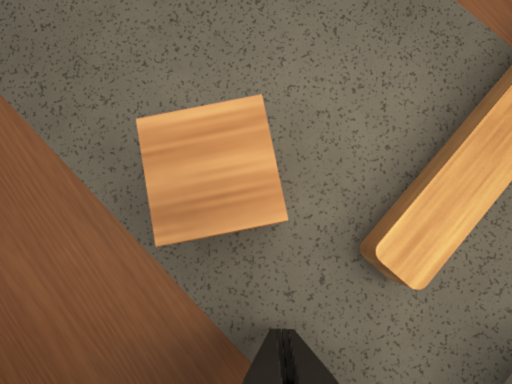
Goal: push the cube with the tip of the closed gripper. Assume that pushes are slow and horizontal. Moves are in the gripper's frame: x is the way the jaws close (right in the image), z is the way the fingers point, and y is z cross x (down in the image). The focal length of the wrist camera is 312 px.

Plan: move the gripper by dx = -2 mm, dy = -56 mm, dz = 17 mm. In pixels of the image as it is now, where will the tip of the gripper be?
[277, 203]

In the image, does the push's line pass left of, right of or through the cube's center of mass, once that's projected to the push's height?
Right of it

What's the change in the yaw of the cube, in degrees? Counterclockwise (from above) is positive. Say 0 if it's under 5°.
16

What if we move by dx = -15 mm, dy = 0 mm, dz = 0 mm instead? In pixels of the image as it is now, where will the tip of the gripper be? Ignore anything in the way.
[247, 333]
